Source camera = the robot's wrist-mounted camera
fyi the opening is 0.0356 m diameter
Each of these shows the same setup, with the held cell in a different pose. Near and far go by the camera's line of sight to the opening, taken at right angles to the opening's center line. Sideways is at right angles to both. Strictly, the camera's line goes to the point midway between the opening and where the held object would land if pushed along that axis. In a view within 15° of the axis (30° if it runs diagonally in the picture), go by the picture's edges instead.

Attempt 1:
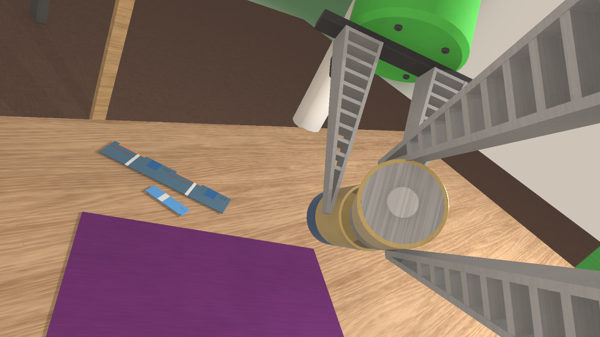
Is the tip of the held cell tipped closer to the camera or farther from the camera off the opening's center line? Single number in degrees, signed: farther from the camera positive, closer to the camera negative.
21.0
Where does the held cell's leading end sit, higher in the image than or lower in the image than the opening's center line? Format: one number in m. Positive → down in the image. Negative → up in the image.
0.0006
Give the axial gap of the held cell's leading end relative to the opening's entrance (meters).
0.0185 m

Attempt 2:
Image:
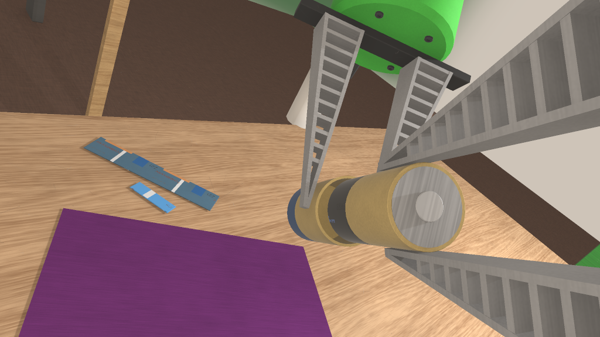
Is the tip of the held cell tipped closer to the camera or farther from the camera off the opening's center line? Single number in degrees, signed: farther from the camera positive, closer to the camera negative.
0.0
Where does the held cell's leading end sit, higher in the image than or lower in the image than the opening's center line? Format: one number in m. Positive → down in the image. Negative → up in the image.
0.0000
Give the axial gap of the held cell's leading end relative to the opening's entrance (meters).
0.0108 m

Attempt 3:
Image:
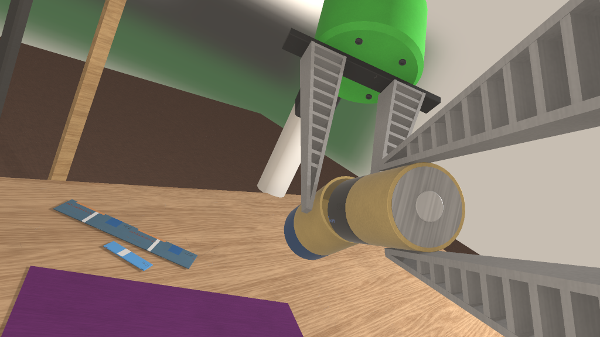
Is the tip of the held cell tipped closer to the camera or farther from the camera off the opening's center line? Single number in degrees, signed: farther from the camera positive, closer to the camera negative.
11.0
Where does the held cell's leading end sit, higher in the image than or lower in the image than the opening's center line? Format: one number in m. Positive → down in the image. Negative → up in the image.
0.0023
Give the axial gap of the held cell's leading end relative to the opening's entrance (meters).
0.0137 m
